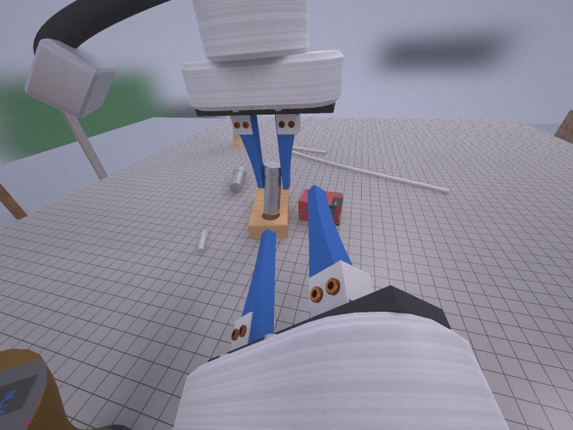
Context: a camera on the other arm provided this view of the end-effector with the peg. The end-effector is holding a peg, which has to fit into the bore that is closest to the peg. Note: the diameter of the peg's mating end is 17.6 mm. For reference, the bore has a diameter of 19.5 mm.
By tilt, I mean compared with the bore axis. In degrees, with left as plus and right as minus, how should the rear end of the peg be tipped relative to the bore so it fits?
+7°
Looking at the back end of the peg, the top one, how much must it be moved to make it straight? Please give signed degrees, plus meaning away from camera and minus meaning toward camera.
-5°
